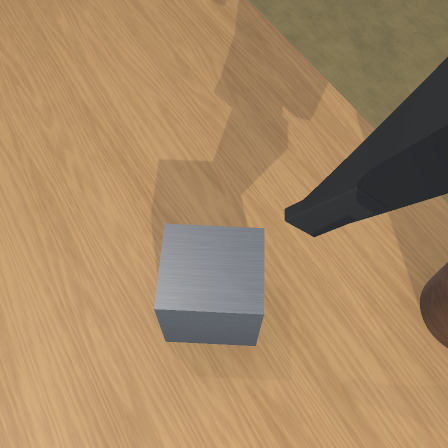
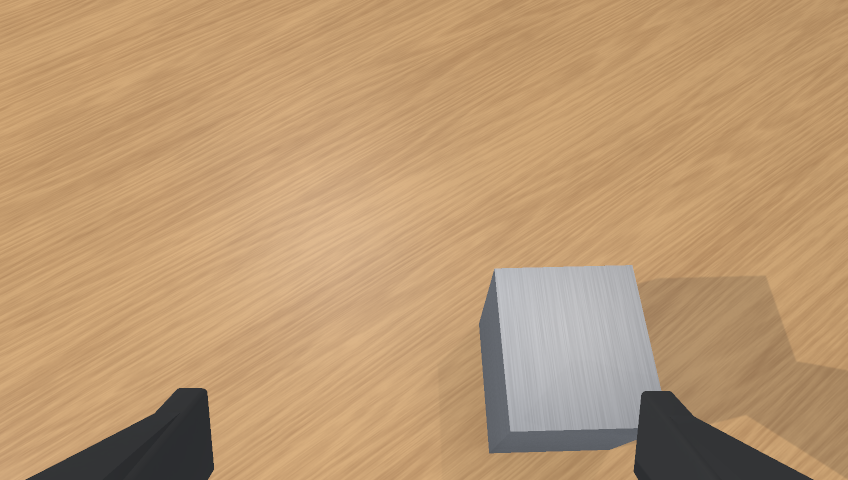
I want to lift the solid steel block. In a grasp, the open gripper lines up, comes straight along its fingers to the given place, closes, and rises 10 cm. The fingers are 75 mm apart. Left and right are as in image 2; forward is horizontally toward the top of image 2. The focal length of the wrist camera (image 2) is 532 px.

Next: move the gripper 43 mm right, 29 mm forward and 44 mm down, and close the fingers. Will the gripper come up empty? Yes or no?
Yes
